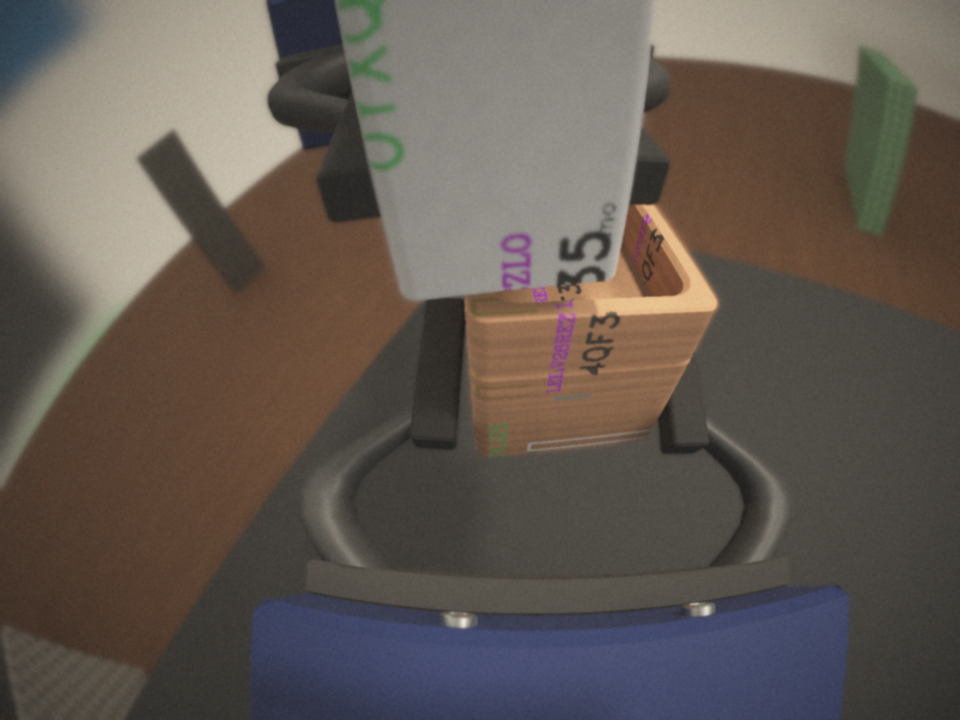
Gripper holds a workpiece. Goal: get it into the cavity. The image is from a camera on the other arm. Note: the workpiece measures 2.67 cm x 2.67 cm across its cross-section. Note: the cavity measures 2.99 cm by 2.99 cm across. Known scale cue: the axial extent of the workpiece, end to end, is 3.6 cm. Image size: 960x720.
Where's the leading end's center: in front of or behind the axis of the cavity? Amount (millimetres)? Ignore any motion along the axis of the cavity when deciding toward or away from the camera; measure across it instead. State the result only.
in front, 8.9 mm

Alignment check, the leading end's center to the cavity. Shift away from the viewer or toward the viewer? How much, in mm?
away, 8.9 mm

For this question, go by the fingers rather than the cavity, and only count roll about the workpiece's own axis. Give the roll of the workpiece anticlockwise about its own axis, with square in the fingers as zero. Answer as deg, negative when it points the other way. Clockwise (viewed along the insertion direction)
0.0

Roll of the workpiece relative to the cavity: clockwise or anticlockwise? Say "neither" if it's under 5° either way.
neither

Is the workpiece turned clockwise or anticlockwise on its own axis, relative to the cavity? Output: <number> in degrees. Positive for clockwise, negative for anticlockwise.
-1.0

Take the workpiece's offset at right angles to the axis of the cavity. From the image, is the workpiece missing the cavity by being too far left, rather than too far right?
Yes

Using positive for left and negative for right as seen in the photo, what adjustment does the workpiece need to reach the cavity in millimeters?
-11.7 mm

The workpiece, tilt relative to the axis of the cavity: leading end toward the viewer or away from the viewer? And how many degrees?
away, 2.0°

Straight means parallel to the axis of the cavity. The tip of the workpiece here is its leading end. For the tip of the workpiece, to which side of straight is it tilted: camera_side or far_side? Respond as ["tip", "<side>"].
["tip", "far_side"]

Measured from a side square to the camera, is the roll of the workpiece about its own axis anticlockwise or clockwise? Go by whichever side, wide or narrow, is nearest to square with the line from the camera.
anticlockwise
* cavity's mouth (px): (575, 234)
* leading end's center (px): (498, 227)
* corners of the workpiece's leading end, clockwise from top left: (408, 192), (567, 178), (619, 281), (400, 304)
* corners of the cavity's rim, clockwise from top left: (478, 193), (629, 192), (693, 291), (493, 300)
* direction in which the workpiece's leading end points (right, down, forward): [0.05, 0.62, 0.78]
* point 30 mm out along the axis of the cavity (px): (597, 51)
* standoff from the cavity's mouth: 5.7 mm
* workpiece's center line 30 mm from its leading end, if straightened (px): (499, 7)
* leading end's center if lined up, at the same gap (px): (580, 204)
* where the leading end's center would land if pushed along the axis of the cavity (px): (498, 259)
